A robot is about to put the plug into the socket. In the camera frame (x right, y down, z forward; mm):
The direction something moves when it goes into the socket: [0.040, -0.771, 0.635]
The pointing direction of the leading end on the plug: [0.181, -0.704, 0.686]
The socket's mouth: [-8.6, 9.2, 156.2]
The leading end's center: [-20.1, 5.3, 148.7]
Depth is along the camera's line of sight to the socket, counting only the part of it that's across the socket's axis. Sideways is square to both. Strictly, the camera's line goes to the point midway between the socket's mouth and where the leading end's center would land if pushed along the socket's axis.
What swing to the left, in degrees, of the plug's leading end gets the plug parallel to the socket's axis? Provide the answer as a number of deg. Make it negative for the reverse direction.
+9

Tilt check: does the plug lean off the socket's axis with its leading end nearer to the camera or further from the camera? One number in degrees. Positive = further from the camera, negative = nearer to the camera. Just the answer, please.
+4

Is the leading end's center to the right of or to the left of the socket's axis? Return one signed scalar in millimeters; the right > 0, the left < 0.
-12.4

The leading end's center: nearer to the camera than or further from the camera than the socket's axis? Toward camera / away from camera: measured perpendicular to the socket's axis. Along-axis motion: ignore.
nearer
